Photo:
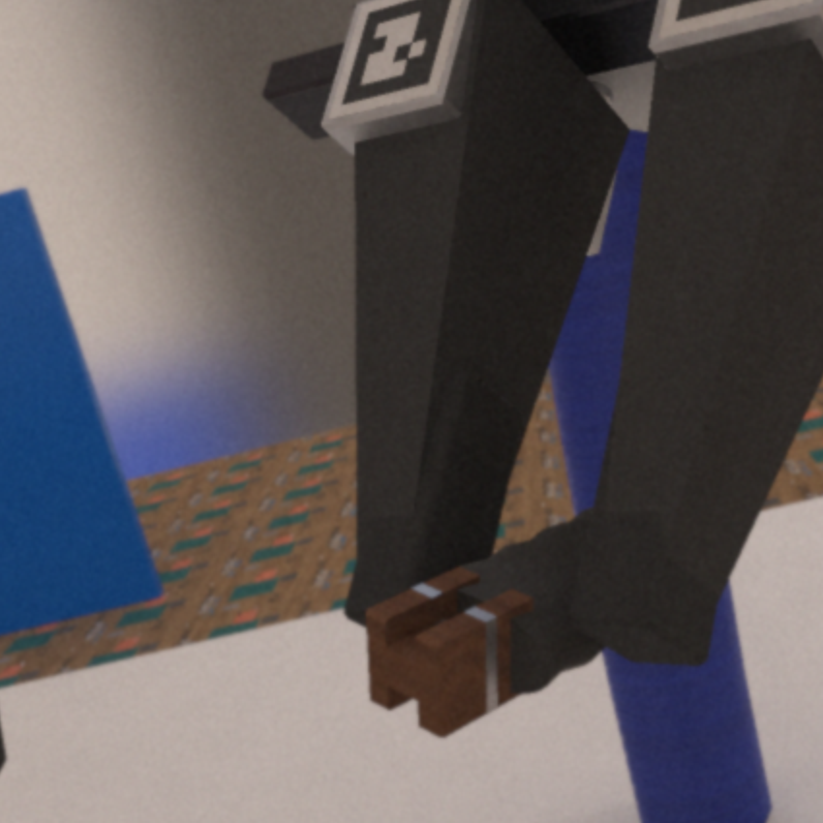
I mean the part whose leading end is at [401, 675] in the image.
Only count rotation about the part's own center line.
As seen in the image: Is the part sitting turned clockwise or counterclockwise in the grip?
Clockwise

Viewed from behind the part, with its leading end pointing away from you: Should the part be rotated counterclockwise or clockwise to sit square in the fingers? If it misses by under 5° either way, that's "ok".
Clockwise

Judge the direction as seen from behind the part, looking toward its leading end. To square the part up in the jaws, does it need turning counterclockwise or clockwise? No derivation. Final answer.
Clockwise
